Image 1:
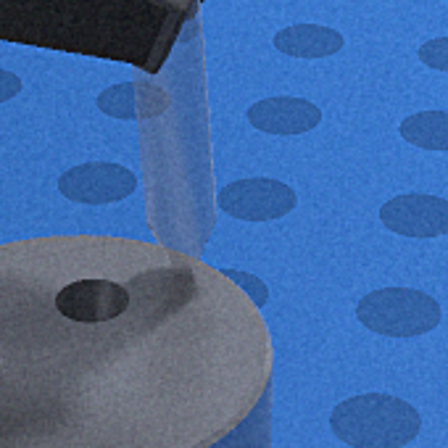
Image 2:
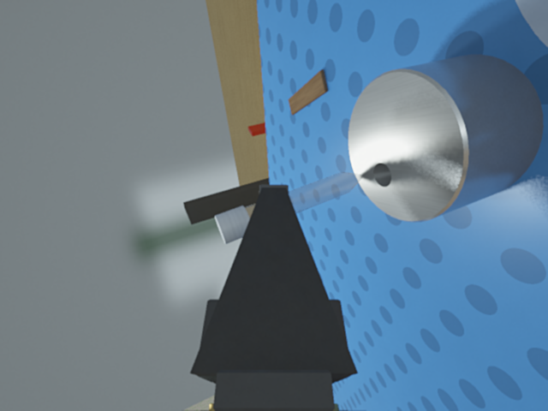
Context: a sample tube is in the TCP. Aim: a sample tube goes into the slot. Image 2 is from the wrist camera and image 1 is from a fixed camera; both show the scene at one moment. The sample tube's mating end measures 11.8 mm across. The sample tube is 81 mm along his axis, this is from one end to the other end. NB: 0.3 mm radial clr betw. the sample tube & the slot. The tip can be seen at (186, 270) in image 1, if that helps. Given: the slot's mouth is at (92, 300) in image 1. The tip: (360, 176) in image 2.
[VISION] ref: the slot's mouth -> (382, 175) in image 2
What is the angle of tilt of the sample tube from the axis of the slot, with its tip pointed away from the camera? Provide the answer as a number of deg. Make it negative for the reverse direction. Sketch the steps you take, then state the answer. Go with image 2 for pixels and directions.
If it were straight, the sample tube would be seen about 56° from end-on
It's seen about 54° from end-on
Its back end leans 56 - 54 = 2° toward the camera, so its tip points away from the camera
Answer: 2

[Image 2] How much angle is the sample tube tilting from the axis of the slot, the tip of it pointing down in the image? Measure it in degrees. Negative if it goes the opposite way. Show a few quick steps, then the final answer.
Tip at (360, 176)
50 mm back along its center line: (279, 207)
If it were straight, that would be at (276, 202)
The difference has a component of 5.3 px down in the image
At about 2.0 px/mm, that's 5.3 / 2.0 = 2.6 mm
Its back end leans asin(2.6 / 50) = 3° that way, so its tip points up in the image
Answer: -3

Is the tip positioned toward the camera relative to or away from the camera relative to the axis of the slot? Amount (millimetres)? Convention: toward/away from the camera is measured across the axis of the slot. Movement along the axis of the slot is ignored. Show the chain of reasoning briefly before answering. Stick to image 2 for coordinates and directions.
Image 2: tip at (360, 176), slot at (382, 175)
Image 1: tip at (186, 270), slot at (92, 300)
Let g be the gap along the axis, d the offset away from image 2's camera, and s the offset downward in image 2
s ≈ -2.7 mm
In image 2 it looks 10.6 mm out along the axis: 0.79 g + 0.61 d + 0.01 s = 10.6
In image 1 it looks 15.9 mm across the axis (right is positive): 0.84 d - 0.54 s = 15.9
Solving: g = 0.2 mm, d = 17.2 mm
Answer: Away, 17.2 mm
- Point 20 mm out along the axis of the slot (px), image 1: (89, 199)
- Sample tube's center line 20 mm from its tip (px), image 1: (177, 169)
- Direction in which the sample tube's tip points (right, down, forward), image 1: [0.04, 0.89, 0.46]
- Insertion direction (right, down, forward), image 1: [-0.03, 0.88, 0.48]
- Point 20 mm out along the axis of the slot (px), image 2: (346, 186)
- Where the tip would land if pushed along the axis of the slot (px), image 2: (360, 176)
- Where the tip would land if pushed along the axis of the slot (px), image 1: (186, 272)
